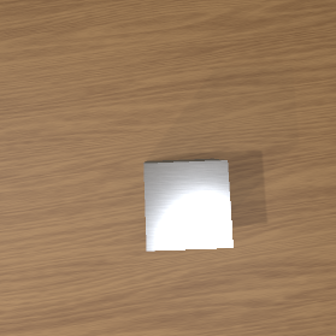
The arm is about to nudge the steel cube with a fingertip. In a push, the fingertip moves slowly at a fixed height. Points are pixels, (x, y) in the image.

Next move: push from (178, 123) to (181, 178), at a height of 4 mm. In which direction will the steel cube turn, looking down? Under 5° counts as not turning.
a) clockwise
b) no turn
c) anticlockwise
b
